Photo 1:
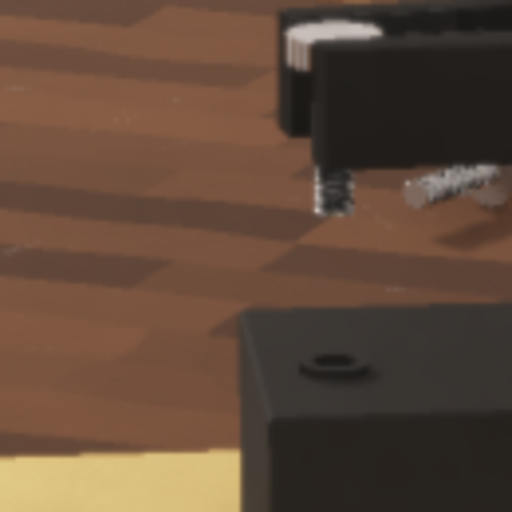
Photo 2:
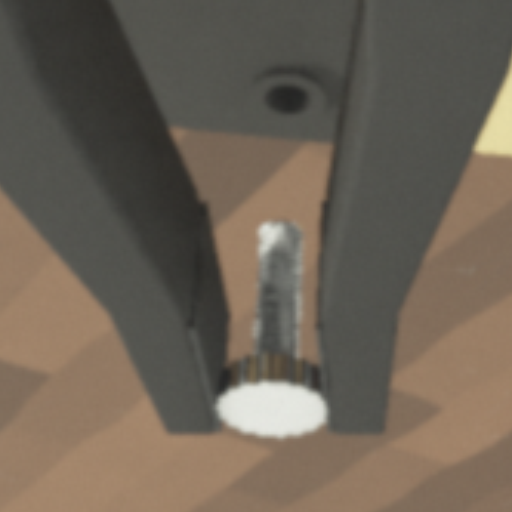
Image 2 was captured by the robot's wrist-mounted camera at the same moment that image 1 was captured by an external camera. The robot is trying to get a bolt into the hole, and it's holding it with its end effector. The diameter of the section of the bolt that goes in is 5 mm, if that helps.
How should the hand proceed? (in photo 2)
It's lined up and straight, so slide it straight in.
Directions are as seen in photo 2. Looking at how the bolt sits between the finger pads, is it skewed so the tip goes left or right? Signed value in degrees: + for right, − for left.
-0.4
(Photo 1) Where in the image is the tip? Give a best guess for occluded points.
(334, 212)
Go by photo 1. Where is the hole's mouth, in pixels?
(334, 360)
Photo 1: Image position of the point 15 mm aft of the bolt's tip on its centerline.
(334, 96)
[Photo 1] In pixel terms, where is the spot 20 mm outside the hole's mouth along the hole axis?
(334, 207)
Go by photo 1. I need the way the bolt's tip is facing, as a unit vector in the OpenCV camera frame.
[0.00, 0.97, 0.24]
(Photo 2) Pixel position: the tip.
(282, 232)
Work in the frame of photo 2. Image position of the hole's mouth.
(287, 99)
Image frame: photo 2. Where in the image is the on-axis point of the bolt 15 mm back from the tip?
(276, 344)
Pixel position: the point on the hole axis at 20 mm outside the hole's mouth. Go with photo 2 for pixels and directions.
(279, 236)
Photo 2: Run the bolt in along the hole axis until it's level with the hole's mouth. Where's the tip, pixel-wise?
(289, 99)
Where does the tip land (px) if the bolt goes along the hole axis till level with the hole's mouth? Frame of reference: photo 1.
(335, 361)
